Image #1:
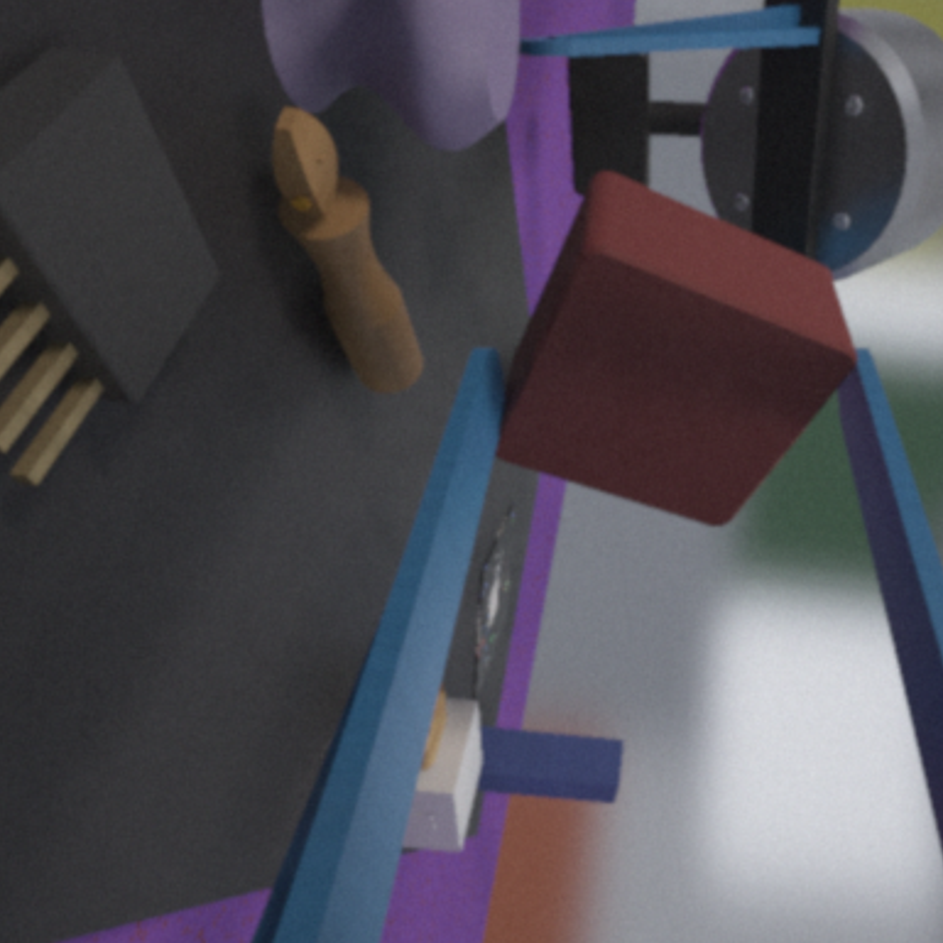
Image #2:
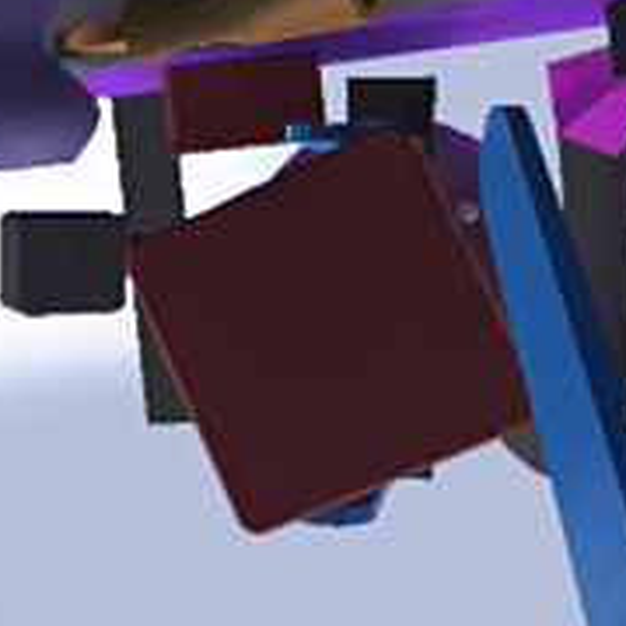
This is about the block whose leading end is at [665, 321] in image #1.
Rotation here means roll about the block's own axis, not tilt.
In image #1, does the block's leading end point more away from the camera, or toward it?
away
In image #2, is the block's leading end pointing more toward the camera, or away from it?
toward
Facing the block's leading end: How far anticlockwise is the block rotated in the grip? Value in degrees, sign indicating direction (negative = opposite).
26
